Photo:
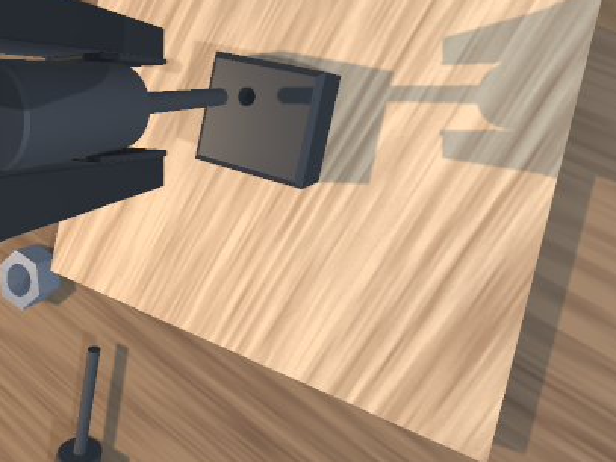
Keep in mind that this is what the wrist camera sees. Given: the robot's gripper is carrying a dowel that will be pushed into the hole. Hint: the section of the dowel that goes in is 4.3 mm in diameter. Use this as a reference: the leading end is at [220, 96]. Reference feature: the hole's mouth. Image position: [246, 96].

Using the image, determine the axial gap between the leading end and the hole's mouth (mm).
13.0 mm
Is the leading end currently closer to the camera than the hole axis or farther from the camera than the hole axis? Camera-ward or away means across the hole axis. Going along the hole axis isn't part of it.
farther
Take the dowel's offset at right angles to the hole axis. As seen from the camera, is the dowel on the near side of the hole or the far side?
far
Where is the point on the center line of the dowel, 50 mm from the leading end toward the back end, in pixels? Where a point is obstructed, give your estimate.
[62, 110]
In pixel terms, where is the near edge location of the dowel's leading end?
[227, 97]
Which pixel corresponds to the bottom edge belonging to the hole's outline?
[245, 105]
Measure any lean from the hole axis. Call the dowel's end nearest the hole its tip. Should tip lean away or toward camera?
away
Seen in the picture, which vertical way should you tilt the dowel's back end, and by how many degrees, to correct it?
Up, 4.2°
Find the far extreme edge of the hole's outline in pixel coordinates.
[238, 96]
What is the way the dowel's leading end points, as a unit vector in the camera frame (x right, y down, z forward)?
[0.41, -0.06, 0.91]
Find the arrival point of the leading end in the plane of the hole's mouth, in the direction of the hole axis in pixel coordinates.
[242, 98]
